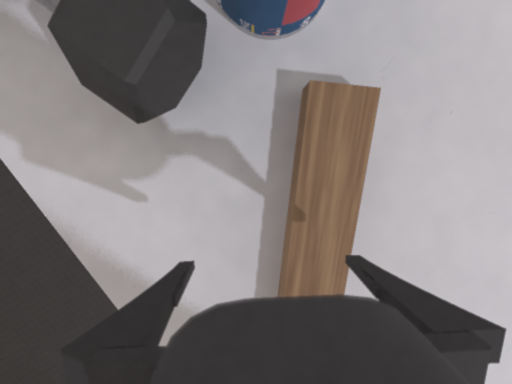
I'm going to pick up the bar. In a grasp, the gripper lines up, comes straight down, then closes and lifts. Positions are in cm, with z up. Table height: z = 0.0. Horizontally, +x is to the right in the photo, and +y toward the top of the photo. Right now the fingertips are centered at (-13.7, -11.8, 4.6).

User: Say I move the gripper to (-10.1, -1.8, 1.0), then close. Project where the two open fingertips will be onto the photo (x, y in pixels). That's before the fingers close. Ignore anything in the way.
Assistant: (259, 83) and (389, 81)

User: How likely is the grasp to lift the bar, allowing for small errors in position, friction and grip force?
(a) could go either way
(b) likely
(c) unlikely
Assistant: c

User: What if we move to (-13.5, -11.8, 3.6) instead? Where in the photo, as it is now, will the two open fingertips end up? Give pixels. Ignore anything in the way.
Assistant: (202, 255) and (341, 250)

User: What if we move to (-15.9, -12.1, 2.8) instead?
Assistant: (164, 253) and (296, 249)

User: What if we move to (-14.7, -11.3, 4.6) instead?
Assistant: (175, 254) and (327, 249)

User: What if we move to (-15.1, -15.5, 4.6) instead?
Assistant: (172, 325) and (316, 319)

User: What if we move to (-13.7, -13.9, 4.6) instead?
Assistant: (196, 299) and (342, 293)

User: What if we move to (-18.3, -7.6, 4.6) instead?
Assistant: (94, 185) and (259, 181)

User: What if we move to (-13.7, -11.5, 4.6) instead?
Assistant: (194, 258) and (345, 252)

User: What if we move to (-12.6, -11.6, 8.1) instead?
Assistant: (201, 304) and (410, 295)
